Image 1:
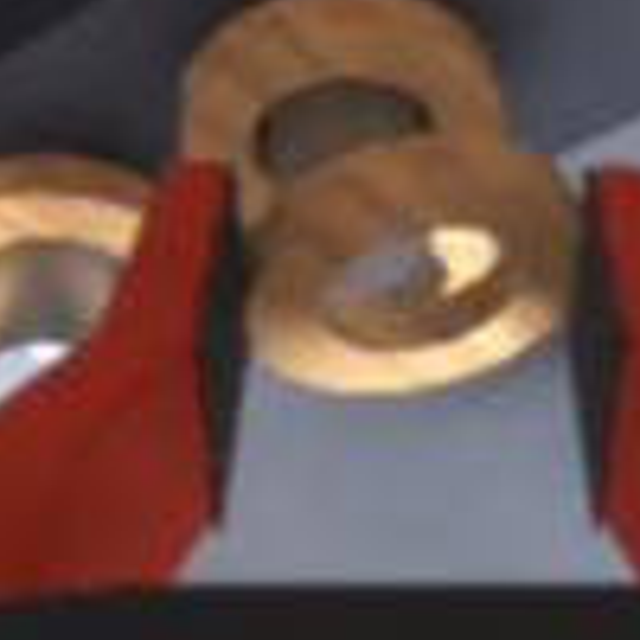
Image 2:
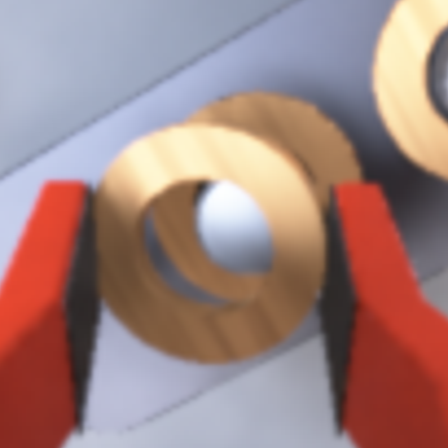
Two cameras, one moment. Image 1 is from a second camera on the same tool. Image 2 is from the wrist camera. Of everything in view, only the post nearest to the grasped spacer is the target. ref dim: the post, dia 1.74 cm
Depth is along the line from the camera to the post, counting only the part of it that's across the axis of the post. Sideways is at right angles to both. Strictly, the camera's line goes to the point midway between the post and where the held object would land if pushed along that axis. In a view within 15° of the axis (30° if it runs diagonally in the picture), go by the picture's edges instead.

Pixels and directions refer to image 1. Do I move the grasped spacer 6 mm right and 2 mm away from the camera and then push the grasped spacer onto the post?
No. That move goes the wrong way. Swing the grasped spacer's back end 6° left, pivoting on its leading end. Shift the grasped spacer 6 mm left and 2 mm away from the camera. Then push it straight on.
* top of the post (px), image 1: (357,249)
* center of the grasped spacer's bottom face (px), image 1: (410,248)
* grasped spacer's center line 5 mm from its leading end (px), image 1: (420,285)
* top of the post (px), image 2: (248,224)
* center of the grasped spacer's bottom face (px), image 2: (211,238)
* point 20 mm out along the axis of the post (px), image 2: (235,260)
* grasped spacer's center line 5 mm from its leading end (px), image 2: (204,246)
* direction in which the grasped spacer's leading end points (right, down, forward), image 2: [0.20, -0.26, 0.95]
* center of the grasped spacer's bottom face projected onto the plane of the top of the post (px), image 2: (213,235)
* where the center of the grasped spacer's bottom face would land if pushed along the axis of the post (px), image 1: (408,233)
